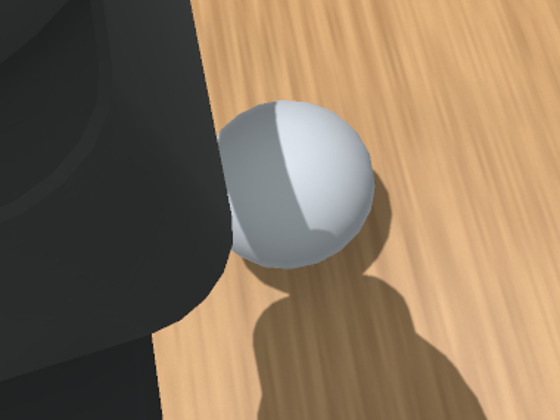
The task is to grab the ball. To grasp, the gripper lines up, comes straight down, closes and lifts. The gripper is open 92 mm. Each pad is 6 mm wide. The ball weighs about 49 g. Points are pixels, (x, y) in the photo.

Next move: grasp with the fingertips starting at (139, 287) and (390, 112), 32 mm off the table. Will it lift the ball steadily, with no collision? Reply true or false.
true
